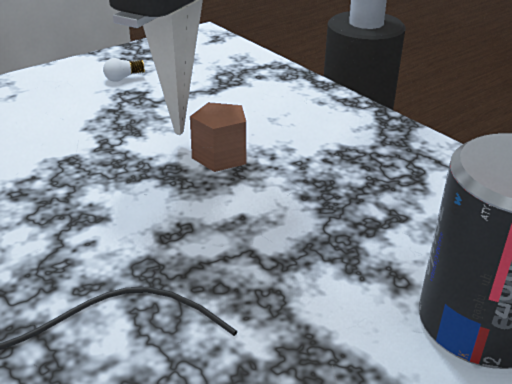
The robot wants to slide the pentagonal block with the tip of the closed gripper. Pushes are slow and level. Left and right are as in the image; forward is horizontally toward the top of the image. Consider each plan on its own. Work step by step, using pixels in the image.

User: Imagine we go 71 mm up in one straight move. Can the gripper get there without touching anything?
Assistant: Path of the gripper's tip: (179, 133) to (174, 54)
Height above the table: 11 mm to 81 mm
Nothing is in the way.
Answer: Yes

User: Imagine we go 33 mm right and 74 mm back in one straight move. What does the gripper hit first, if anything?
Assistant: Path of the gripper's tip: (179, 133) to (213, 182)
Height above the table: 11 mm to 11 mm
After 19 mm, a finger hits the pentagonal block at (191, 115).
Answer: The pentagonal block

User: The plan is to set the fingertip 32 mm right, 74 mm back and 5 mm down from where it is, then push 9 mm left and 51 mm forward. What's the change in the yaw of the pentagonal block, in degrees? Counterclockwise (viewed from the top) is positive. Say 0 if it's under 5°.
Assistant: Center of mass: (220, 136)
Path: (211, 189) to (204, 153)
Looking along the push, its line passes 14 mm left of the center of mass.
Pushing on the left turns it clockwise.
Answer: -28

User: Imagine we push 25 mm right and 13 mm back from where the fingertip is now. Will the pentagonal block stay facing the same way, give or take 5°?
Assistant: Center of mass: (220, 136)
Path: (179, 133) to (208, 142)
The line of the push goes through the center of mass.
That leaves almost no lever to turn it.
Answer: Yes

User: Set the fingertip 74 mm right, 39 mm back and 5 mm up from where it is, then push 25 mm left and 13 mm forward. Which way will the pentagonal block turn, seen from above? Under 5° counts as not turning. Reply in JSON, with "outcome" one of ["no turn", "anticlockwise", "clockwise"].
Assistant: Center of mass: (220, 136)
Path: (268, 153) to (237, 145)
The line of the push goes through the center of mass.
That leaves almost no lever to turn it.
Answer: {"outcome": "no turn"}

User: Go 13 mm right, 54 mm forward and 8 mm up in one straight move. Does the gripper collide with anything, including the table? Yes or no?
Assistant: Path of the gripper's tip: (179, 133) to (198, 97)
Height above the table: 11 mm to 18 mm
Nothing is in the way.
Answer: No
